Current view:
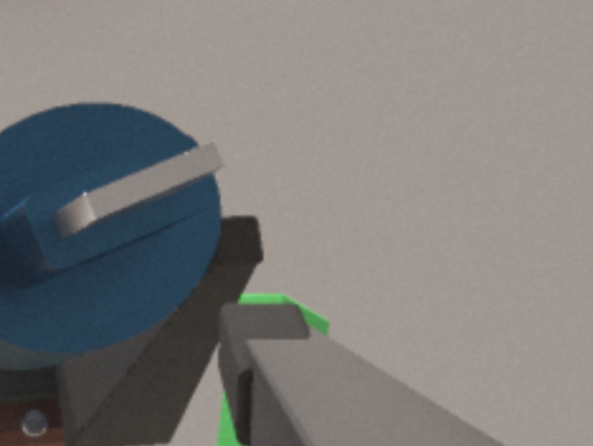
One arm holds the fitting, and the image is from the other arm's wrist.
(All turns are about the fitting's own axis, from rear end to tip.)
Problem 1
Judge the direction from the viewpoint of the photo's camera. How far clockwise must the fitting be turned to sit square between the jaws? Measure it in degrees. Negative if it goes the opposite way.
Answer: 19
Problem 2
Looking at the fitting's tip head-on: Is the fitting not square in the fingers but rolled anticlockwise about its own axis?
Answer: Yes
